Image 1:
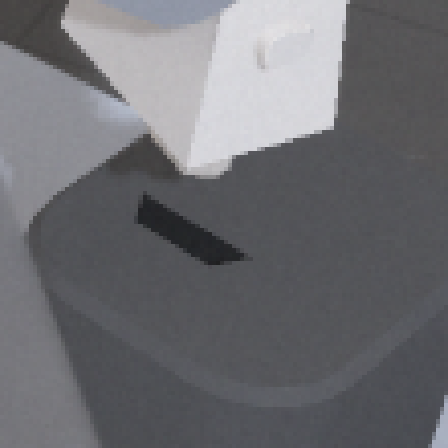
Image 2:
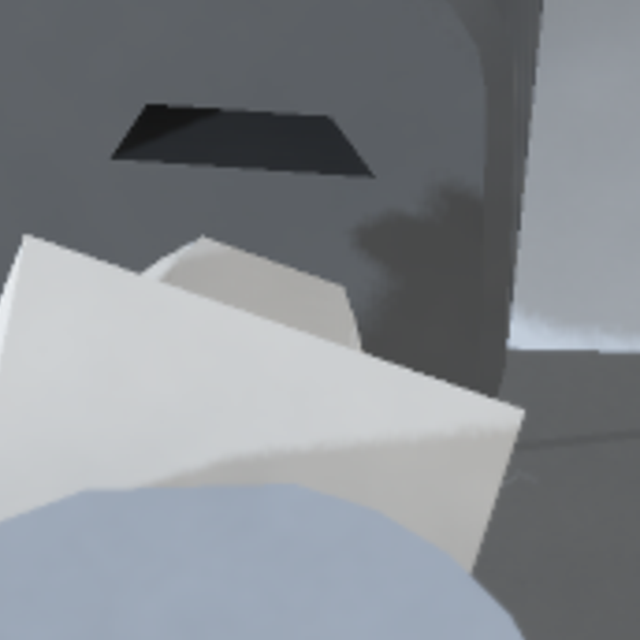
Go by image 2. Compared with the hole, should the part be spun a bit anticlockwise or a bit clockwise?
anticlockwise
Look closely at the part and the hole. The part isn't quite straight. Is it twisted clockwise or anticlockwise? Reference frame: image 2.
clockwise
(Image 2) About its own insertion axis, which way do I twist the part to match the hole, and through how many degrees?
Counterclockwise, through 20 degrees.
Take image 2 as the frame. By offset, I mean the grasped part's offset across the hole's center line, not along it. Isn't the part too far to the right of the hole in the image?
Yes
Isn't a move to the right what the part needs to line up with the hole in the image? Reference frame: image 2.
No
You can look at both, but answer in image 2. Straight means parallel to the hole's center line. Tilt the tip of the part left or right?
Left
